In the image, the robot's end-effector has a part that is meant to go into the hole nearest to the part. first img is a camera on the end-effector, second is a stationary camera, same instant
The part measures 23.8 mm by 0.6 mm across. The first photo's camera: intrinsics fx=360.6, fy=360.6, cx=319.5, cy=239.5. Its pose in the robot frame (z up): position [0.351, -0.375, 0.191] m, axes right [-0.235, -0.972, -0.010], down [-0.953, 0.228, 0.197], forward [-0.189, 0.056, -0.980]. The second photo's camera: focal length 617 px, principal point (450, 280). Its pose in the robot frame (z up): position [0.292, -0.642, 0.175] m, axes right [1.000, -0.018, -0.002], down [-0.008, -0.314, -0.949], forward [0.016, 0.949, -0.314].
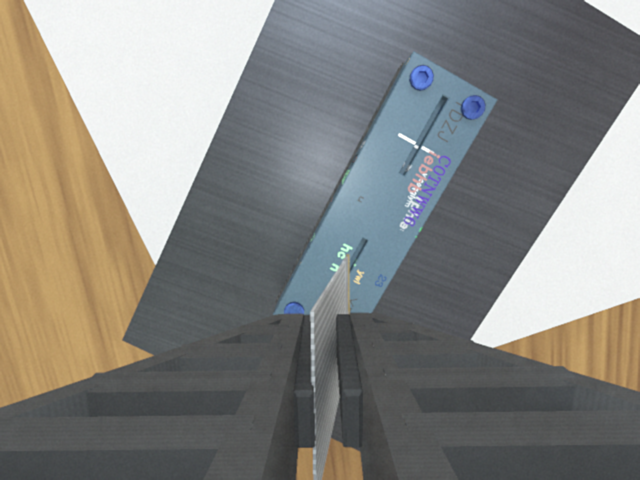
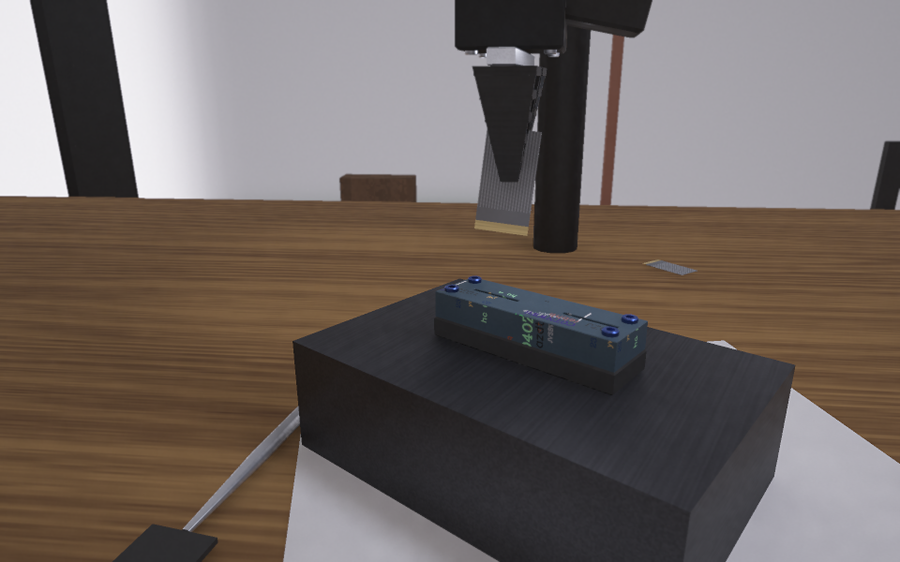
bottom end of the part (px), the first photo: (348, 302)
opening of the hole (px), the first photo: (346, 273)
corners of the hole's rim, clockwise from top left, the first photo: (363, 238), (368, 240), (330, 307), (325, 304)
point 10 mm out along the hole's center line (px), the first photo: (348, 283)
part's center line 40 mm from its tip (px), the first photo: (320, 387)
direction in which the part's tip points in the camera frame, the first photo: [0.17, -0.11, 0.98]
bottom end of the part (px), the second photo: (500, 232)
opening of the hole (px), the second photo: (495, 294)
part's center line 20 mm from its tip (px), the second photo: (506, 187)
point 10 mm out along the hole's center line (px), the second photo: (496, 274)
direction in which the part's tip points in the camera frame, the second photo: [-0.12, 0.98, 0.18]
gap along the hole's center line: 29.3 mm
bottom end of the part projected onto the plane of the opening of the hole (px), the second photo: (499, 294)
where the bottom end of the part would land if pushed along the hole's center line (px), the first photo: (342, 269)
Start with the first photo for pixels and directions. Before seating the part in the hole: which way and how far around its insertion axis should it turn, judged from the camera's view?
clockwise 29°
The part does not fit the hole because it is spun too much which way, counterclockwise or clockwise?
counterclockwise
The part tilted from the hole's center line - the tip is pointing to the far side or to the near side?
far side
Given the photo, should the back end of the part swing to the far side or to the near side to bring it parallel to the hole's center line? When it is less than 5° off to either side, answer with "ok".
far side
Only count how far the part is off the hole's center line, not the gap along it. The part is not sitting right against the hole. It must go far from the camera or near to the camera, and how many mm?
Far from the camera, by 1.7 mm.
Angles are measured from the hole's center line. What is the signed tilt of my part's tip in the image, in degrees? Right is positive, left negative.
8°
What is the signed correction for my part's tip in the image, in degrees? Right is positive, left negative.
-8°
